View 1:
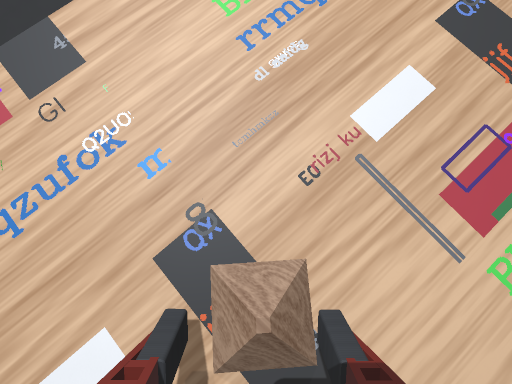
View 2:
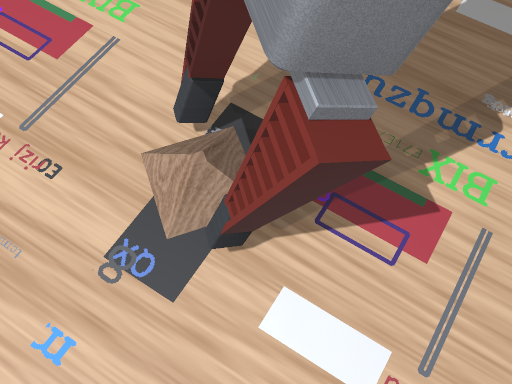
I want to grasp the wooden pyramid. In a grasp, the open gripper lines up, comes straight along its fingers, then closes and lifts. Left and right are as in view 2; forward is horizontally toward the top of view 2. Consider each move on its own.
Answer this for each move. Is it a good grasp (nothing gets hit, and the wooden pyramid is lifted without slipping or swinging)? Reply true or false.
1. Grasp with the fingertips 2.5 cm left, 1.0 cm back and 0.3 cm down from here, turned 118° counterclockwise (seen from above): false
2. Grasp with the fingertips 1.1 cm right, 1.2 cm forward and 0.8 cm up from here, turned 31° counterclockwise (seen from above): false
